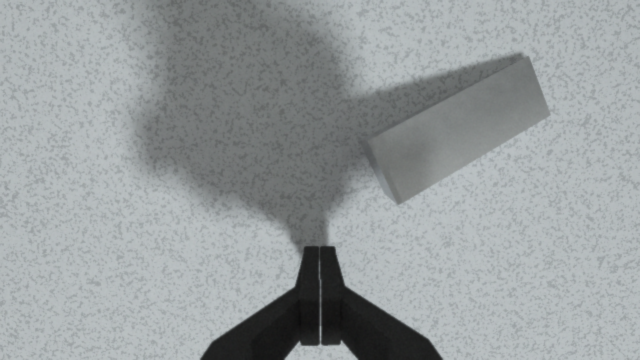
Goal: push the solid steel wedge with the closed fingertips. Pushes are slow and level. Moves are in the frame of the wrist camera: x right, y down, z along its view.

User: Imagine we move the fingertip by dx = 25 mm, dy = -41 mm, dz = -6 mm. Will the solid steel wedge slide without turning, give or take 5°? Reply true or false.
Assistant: false

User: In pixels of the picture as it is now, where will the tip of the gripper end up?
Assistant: (388, 159)

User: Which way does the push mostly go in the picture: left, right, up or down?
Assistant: up

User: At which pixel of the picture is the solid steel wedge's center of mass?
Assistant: (438, 138)

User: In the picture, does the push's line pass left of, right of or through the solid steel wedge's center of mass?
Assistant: Left of it
